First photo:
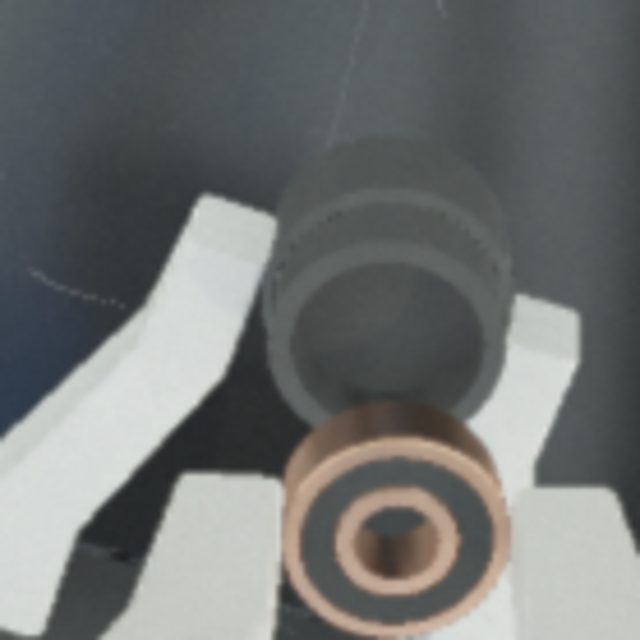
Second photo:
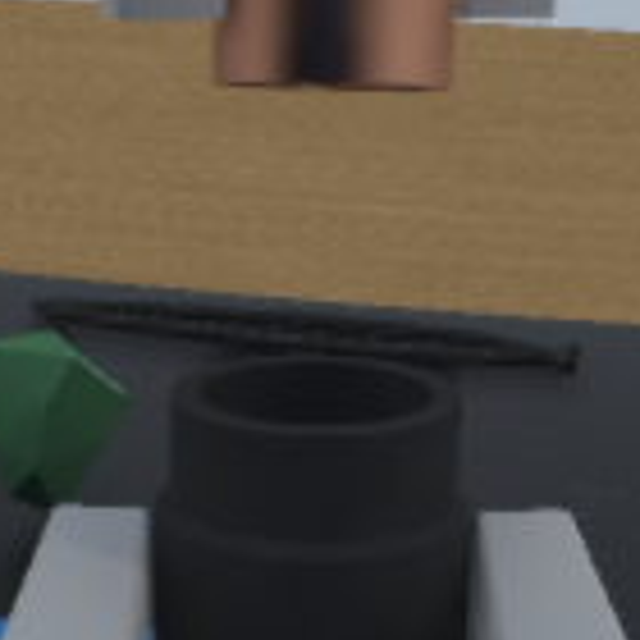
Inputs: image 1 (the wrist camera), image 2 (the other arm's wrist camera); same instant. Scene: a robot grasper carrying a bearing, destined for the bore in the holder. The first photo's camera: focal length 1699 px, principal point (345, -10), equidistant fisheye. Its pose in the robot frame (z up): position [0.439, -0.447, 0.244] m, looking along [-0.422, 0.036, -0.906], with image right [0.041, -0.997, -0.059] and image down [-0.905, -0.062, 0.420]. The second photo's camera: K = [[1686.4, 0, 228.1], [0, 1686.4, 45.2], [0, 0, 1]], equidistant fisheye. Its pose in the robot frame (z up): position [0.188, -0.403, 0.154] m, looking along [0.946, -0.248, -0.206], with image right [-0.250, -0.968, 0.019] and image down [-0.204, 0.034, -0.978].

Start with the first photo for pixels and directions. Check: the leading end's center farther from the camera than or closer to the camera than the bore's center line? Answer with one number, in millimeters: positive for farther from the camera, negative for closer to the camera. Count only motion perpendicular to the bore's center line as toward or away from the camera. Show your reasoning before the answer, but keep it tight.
The first photo: leading end at (392, 500), bore at (387, 348)
The second photo: leading end at (332, 86), bore at (315, 391)
Let g be the gap along the axis, d the offset away from the first photo's camera, and s the offset to the right in the first photo
s ≈ 0.6 mm
In the first photo it looks 15.0 mm out along the axis: 0.49 g + 0.87 d = 15.0
In the second photo it looks 27.0 mm out along the axis: 0.96 g - 0.26 d + 0.1 s = 27.0
Solving: g = 28.4 mm, d = 1.2 mm
Answer: 1.2
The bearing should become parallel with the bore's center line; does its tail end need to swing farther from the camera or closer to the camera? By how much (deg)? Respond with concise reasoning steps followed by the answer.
Leading end at (392, 500)
10 mm back along its center line: (397, 550)
If it were straight, that would be at (391, 560)
The difference has a component of 10.0 px closer to the camera
At about 8.57 px/mm, that's 10.0 / 8.57 = 1.2 mm
Its tail end leans asin(1.2 / 10) = 7° that way, so its leading end points farther from the camera
Answer: 7° farther
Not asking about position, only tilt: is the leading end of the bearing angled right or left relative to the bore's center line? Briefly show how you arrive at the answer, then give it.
Leading end at (392, 500)
10 mm back along its center line: (397, 550)
If it were straight, that would be at (391, 560)
The difference has a component of 5.8 px right
At about 10.84 px/mm, that's 5.8 / 10.84 = 0.5 mm
Its tail end leans asin(0.5 / 10) = 3° that way, so its leading end points left
Answer: left
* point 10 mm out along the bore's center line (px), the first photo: (387, 394)
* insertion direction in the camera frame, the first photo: [0.03, -0.30, 0.95]
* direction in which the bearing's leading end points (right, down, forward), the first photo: [-0.03, -0.18, 0.98]
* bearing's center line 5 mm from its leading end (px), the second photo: (333, 30)
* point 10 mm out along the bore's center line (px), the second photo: (317, 286)
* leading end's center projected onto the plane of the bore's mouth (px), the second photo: (326, 394)
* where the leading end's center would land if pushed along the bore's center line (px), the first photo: (393, 358)
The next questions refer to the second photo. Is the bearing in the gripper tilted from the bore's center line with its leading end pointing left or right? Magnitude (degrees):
0°
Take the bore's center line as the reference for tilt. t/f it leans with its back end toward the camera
false
